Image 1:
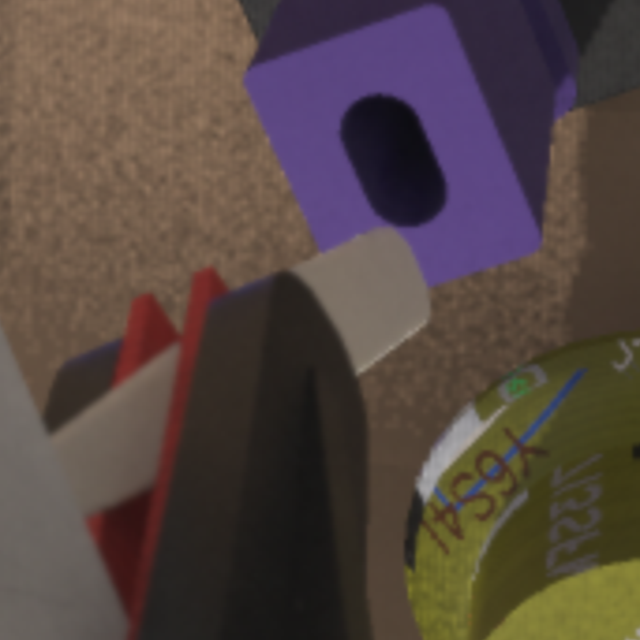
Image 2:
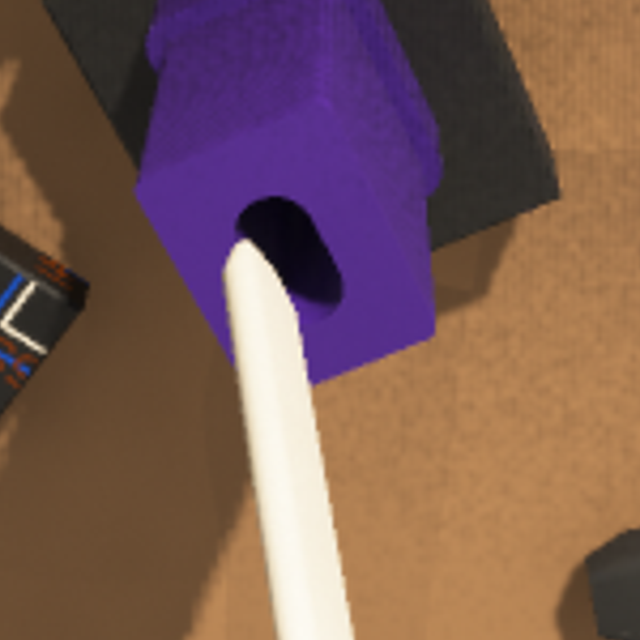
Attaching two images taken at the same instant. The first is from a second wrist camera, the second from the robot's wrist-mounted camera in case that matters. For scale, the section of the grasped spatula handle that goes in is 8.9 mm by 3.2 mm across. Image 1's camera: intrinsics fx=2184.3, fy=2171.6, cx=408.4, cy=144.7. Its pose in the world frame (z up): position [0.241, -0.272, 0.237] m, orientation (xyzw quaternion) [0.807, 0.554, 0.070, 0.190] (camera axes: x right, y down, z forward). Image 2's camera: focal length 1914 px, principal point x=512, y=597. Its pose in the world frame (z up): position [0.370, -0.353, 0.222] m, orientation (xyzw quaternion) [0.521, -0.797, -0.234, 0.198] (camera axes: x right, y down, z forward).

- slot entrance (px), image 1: x=393, y=161
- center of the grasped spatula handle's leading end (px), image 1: x=408, y=270
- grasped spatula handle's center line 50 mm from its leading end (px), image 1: x=232, y=378
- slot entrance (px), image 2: x=289, y=261
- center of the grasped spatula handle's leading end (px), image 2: x=254, y=262
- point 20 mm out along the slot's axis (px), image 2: x=284, y=369
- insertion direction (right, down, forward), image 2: [-0.07, -0.58, 0.81]
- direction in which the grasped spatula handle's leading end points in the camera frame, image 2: [-0.19, -0.79, 0.58]
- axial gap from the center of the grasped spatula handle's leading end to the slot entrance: 10.9 mm
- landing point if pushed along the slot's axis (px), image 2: x=259, y=208
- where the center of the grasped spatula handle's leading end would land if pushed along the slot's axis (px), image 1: x=420, y=216
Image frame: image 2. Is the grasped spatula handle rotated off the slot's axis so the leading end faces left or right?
left
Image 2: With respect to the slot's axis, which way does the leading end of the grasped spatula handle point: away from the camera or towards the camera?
towards
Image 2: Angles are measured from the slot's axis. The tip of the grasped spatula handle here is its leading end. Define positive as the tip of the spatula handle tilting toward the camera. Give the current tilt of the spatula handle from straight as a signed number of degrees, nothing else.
17
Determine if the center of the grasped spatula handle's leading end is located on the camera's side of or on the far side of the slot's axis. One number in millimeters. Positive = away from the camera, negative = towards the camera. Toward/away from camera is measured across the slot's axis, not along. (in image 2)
-4.8
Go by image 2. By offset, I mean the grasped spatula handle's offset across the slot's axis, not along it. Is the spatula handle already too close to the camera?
Yes
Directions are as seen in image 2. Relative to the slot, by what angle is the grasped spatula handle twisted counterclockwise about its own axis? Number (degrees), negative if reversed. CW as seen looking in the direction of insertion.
5
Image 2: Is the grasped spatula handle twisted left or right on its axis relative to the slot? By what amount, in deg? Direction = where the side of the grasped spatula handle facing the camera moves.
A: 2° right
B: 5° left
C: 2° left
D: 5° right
B
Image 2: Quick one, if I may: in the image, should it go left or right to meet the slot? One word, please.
right
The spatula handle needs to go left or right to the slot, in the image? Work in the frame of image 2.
Right
